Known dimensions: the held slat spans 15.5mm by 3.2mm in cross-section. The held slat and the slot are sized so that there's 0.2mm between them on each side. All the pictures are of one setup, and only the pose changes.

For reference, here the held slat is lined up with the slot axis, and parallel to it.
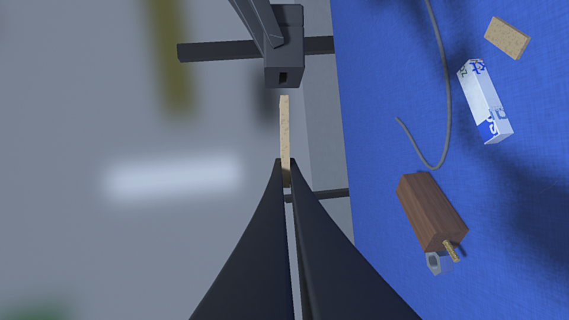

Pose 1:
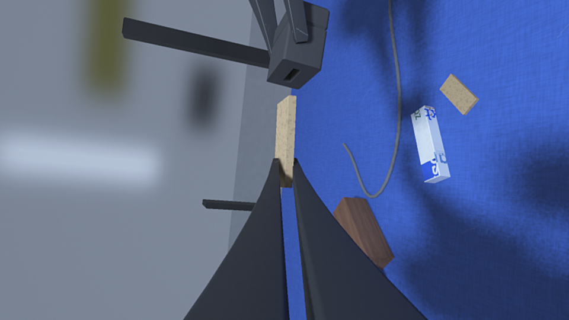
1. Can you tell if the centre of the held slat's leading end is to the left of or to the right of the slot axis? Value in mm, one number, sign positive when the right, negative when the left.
-0.5

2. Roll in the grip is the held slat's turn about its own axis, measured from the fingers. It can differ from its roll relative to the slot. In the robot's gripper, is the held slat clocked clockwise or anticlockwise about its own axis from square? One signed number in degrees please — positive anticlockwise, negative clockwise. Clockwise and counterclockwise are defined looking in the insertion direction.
-16

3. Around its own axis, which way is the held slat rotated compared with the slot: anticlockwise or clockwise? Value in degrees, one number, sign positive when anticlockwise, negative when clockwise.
-2
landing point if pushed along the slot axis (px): [290, 77]

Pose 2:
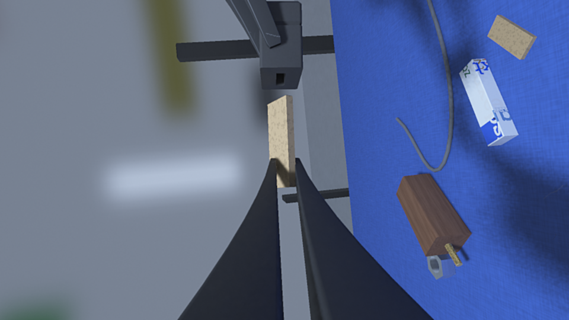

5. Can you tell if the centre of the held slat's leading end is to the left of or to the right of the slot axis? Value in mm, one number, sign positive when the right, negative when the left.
-0.5

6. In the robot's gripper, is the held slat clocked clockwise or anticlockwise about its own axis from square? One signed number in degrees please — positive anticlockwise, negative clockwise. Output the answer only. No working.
-29

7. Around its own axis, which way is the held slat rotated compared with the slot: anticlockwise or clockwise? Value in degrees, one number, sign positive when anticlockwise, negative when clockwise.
-29
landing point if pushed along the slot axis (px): [279, 84]

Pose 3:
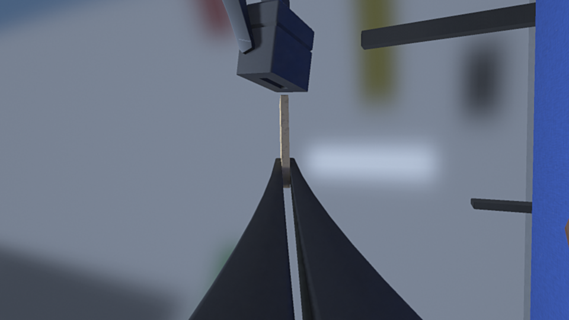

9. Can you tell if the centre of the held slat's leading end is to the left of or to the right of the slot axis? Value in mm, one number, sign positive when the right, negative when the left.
4.5

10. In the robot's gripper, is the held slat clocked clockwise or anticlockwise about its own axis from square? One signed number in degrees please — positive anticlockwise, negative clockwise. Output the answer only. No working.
0

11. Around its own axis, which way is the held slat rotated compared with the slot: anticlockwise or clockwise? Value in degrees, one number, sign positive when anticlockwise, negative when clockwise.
-33
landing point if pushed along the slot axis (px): [284, 91]

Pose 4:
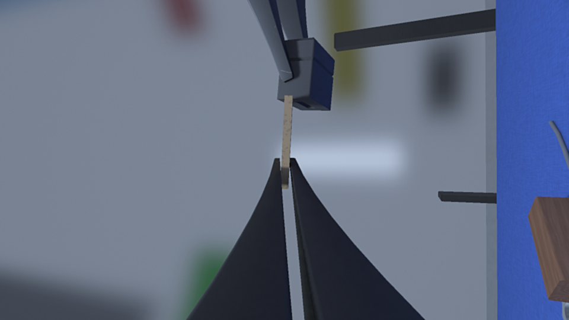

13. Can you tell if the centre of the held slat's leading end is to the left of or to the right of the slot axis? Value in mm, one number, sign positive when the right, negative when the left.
-7.5

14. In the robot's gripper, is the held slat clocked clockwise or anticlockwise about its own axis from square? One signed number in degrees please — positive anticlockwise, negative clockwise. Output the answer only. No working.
4

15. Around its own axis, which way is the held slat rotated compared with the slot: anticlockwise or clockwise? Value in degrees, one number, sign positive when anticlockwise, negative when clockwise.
-24
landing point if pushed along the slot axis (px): [288, 98]

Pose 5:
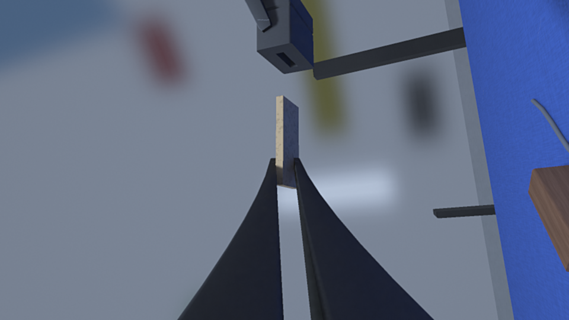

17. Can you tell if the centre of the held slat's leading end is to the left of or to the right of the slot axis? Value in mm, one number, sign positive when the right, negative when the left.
0.2

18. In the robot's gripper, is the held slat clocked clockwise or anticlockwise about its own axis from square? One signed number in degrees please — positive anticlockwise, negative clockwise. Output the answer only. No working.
29

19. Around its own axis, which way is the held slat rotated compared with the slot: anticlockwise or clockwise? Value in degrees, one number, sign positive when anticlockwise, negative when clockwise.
3
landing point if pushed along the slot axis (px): [287, 60]

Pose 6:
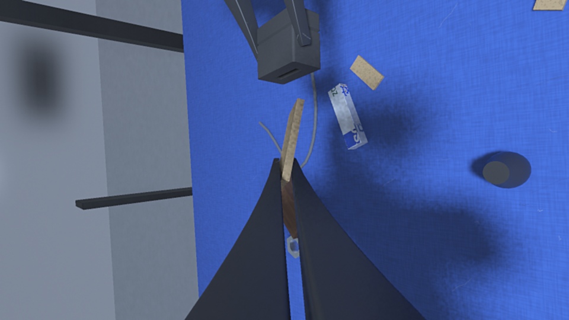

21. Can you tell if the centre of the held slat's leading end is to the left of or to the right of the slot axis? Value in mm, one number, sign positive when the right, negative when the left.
3.6

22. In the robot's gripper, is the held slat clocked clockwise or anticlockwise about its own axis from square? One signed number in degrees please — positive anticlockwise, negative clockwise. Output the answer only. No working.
-11

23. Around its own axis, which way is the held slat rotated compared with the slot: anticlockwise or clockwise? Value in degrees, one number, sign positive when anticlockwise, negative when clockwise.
26
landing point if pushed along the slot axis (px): [295, 72]

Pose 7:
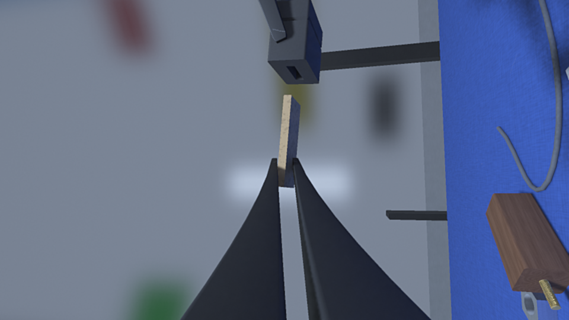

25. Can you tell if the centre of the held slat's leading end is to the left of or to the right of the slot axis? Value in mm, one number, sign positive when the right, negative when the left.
-0.1

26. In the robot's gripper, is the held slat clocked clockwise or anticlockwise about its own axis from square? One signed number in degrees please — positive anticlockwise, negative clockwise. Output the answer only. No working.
19

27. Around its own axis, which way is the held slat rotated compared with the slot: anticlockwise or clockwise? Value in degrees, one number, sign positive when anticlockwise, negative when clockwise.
0
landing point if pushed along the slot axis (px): [294, 73]
